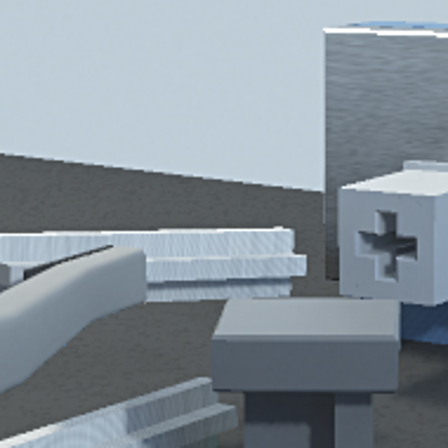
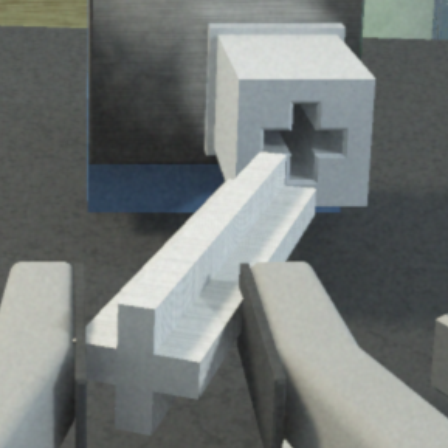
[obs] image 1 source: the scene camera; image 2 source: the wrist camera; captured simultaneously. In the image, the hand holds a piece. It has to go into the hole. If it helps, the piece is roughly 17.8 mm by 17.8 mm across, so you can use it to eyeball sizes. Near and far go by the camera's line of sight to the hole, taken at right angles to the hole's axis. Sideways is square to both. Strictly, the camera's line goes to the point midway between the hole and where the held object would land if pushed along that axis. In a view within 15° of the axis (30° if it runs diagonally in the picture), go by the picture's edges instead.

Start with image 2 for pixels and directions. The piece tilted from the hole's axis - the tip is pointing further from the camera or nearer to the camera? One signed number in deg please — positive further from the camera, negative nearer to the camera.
+15

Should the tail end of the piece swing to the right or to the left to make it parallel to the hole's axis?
Right

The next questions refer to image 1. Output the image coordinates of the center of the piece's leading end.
(286, 261)

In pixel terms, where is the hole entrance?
(385, 246)

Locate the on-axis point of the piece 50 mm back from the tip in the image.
(130, 267)

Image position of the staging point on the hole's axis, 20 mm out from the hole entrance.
(349, 257)

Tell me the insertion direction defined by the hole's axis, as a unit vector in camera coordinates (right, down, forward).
[0.55, -0.25, 0.80]

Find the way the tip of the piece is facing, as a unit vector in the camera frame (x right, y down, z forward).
[0.81, -0.09, 0.58]

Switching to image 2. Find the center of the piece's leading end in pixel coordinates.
(271, 196)

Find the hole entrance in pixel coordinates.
(303, 143)

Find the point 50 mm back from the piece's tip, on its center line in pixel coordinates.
(209, 274)

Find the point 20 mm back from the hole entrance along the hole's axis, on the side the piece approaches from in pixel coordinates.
(321, 174)

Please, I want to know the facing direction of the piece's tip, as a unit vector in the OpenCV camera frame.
[0.35, -0.14, 0.92]

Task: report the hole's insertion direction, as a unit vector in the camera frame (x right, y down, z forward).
[0.00, -0.25, 0.97]

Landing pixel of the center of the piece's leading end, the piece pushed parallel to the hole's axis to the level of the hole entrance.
(248, 144)

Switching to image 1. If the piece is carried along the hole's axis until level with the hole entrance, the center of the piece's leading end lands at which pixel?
(347, 243)

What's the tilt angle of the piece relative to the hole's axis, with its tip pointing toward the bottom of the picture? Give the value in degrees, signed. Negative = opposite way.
+12

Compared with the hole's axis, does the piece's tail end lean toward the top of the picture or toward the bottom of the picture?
Up
